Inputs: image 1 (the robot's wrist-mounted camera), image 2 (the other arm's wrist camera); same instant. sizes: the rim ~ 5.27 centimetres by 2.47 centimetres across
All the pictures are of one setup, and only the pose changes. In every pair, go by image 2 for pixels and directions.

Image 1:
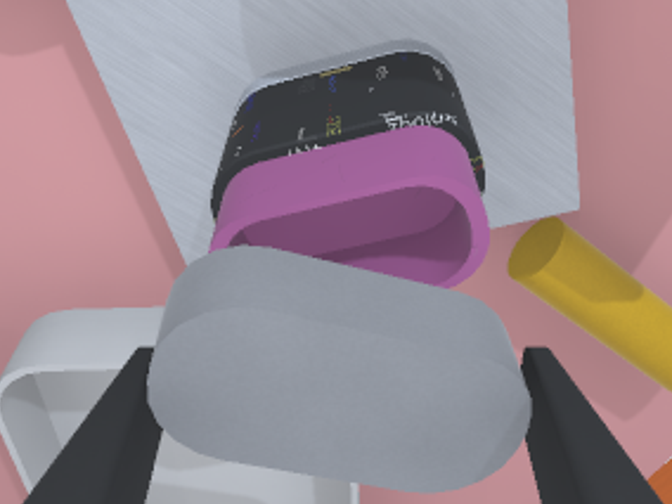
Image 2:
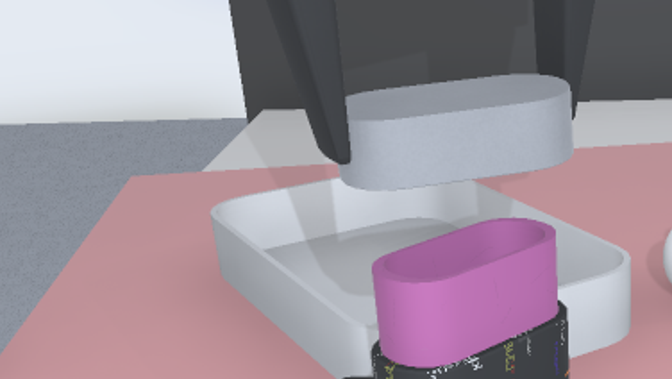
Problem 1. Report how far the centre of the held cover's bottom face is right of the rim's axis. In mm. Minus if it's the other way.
-0.8
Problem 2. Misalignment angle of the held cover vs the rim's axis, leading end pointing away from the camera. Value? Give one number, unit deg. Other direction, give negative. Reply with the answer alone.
1
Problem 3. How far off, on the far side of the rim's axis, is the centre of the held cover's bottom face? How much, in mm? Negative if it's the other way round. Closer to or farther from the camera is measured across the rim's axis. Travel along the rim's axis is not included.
4.3
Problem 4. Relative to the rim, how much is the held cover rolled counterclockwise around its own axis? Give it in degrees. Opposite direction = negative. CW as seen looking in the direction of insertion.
-31
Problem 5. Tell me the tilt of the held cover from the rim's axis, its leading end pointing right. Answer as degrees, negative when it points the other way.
2
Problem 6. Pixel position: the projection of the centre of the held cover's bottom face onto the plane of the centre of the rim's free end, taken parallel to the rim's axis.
(463, 242)

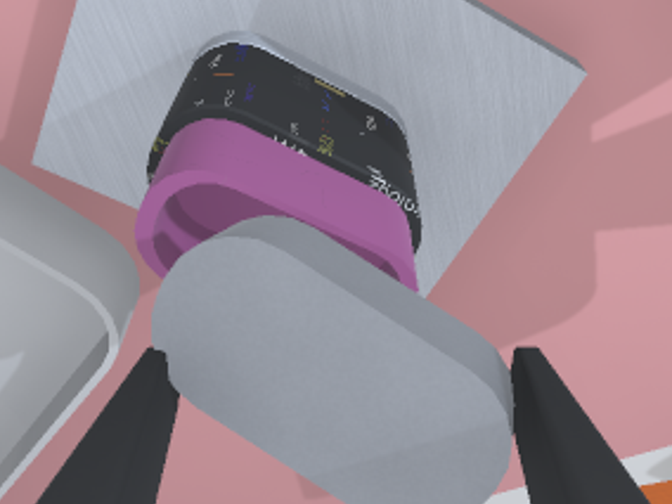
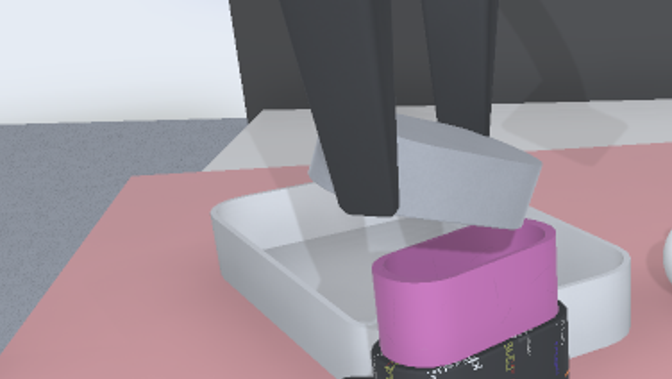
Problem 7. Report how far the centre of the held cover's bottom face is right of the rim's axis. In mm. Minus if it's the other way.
-10.4
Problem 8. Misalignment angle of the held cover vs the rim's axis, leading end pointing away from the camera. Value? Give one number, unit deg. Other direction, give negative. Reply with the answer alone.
-6
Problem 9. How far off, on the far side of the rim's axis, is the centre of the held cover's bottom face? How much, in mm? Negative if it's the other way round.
-9.1
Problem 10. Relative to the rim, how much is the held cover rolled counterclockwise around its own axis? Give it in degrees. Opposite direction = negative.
0
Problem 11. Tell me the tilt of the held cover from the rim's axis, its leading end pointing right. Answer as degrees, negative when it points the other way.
-22
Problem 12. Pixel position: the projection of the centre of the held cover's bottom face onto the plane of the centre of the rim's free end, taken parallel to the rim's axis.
(426, 263)

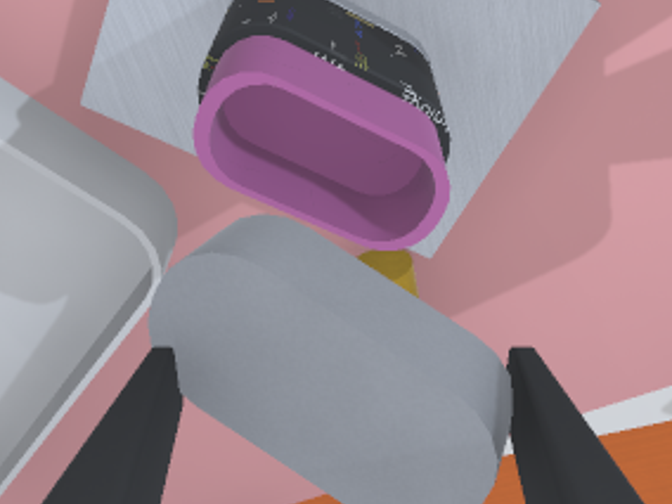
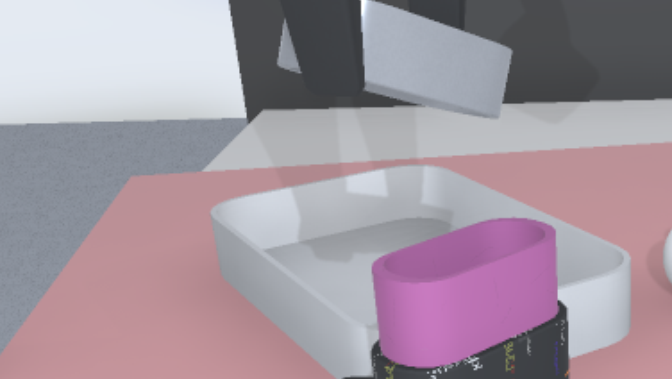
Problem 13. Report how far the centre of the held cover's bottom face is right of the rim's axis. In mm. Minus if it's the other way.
-14.5
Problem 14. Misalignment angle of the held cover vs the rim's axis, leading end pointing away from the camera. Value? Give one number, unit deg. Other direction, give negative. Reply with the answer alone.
-16
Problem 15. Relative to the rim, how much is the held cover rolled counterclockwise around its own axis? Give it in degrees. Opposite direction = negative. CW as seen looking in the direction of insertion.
1
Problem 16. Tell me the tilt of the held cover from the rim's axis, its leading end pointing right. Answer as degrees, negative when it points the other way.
-15
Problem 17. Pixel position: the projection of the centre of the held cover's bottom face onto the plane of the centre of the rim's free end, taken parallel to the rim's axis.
(409, 250)

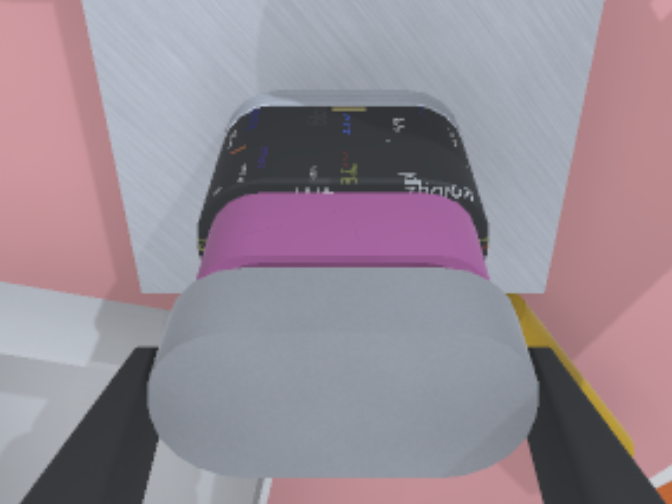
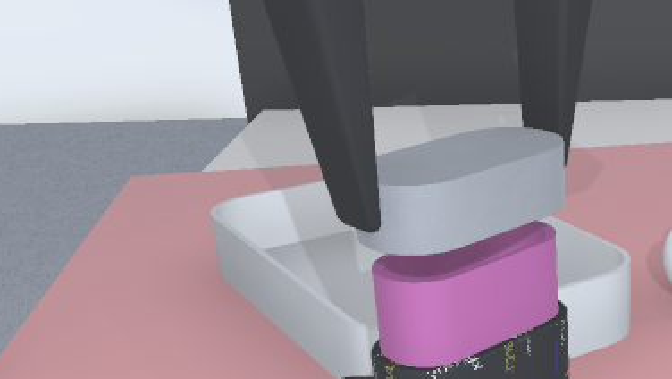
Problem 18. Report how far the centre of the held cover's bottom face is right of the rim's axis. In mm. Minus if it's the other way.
0.0
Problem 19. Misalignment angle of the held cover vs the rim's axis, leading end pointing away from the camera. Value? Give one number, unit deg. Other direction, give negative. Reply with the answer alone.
0
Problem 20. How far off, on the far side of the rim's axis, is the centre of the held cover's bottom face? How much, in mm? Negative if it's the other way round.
0.0
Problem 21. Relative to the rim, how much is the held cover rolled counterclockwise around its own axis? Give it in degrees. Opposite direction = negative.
0
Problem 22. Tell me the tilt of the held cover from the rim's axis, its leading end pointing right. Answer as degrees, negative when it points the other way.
0
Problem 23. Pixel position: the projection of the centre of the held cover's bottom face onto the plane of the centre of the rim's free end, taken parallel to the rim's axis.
(467, 247)
